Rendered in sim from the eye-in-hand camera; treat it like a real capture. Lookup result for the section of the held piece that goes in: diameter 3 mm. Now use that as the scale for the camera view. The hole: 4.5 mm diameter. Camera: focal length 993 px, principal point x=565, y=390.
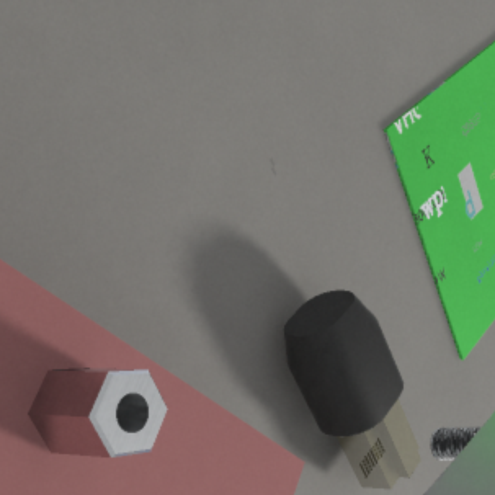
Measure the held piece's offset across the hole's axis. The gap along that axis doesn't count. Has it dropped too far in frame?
Yes

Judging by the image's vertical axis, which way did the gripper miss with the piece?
Down

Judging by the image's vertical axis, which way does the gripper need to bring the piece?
Up

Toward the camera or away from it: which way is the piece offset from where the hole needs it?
Toward
